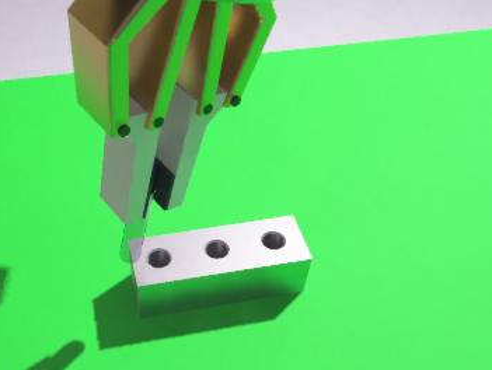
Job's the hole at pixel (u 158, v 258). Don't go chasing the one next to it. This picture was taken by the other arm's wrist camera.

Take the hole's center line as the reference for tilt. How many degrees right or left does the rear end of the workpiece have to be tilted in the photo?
11° left.
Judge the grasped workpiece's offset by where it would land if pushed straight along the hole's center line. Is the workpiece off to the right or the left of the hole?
It's off to the left.
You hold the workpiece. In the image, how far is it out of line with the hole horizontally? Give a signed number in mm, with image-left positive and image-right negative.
+15 mm
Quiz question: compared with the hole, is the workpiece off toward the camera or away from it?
Toward it
